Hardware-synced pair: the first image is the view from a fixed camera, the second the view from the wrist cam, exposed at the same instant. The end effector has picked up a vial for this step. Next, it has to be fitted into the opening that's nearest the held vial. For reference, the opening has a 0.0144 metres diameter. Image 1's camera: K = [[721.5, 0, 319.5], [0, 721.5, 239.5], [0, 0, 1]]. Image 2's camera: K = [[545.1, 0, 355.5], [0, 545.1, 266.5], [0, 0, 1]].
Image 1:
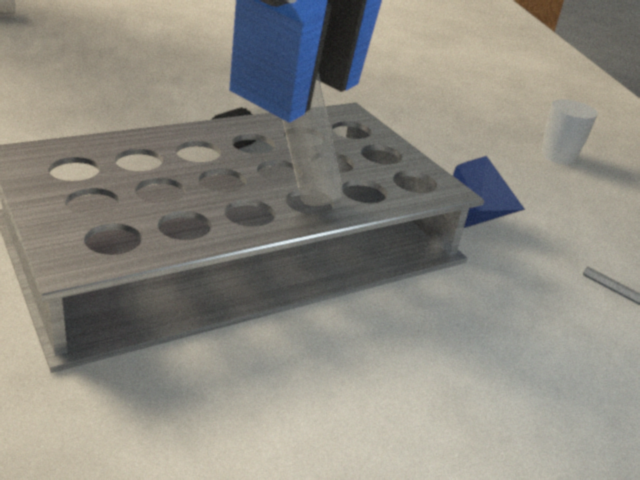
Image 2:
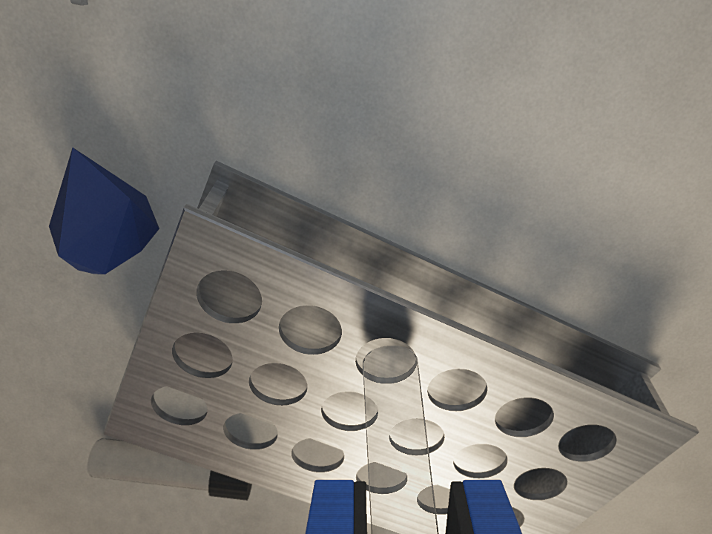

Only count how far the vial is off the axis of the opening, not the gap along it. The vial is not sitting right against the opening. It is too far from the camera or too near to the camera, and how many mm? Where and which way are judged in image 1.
Too near to the camera, by 3 mm.
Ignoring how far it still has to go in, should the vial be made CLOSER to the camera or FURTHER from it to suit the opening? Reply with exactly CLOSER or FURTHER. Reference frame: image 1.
FURTHER
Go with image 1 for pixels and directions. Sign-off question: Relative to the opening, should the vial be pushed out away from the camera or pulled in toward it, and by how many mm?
Out away from the camera, 3 mm
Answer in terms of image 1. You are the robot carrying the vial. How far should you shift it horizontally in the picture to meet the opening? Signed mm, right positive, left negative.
-4 mm
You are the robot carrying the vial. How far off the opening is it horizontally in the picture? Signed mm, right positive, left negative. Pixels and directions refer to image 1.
+4 mm
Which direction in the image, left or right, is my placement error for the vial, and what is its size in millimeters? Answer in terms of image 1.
Right, 4 mm
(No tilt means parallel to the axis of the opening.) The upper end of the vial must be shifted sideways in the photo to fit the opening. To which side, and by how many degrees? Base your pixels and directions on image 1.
Right, 19°
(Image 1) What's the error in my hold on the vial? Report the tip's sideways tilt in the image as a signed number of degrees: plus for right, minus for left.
19°
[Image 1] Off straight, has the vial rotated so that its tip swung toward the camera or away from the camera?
Toward the camera
